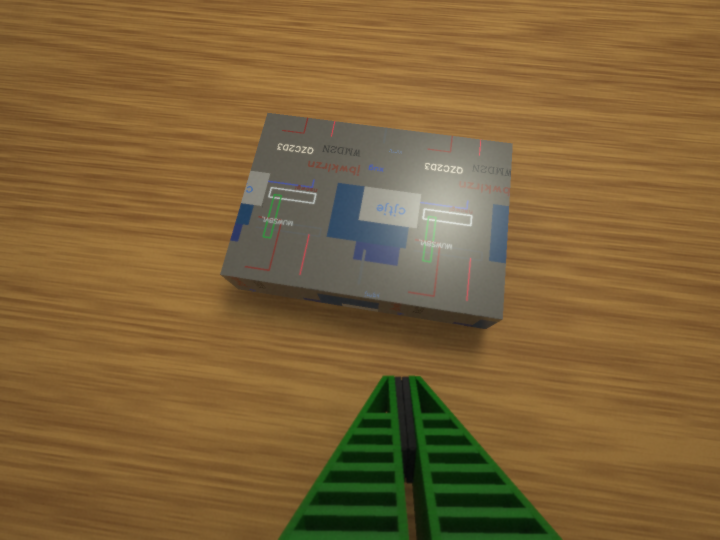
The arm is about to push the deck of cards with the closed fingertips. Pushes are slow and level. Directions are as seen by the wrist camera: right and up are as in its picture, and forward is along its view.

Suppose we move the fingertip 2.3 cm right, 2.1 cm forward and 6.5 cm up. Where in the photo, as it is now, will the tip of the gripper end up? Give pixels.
(455, 204)

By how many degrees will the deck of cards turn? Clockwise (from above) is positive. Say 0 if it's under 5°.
-41

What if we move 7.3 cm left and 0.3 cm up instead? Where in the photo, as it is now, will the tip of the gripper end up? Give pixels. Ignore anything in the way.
(175, 382)
